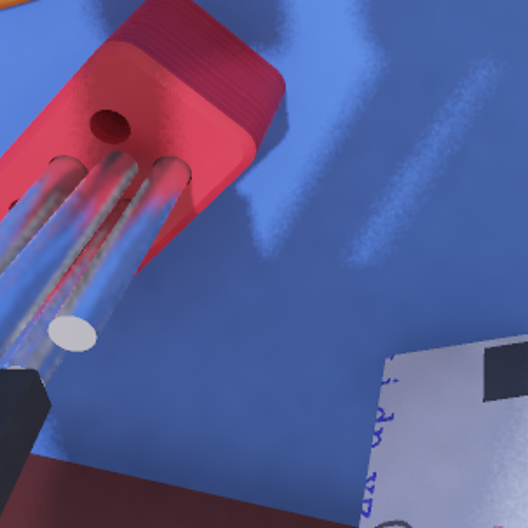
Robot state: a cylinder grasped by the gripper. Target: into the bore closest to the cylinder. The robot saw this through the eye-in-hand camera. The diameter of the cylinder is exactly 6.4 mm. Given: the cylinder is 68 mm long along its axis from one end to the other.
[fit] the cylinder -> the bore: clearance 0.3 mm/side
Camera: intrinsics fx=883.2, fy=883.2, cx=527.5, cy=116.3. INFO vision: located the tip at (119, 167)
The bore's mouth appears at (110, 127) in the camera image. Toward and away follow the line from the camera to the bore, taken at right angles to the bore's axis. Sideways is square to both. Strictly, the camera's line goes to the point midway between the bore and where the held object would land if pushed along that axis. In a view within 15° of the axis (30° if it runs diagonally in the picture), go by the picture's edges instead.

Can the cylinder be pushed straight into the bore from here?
No. Tilt the cylinder's tail end 7.1° further from the camera, pivoting on its tip. Shift the cylinder 5.2 mm to the left and 3.5 mm nearer to the camera. Then guide it straight in.
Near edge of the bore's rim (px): (120, 113)
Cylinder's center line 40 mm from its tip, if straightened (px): (5, 323)
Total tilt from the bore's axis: 7.3°
